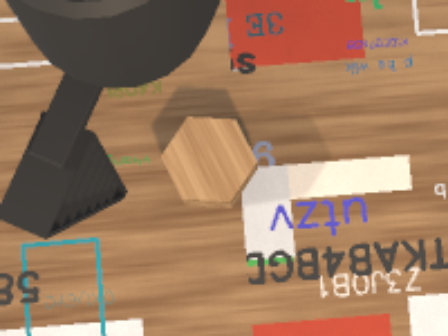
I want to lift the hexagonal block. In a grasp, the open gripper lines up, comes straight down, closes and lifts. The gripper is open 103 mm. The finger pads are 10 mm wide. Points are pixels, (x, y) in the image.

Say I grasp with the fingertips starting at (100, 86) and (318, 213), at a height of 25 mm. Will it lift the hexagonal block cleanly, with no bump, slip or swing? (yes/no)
no
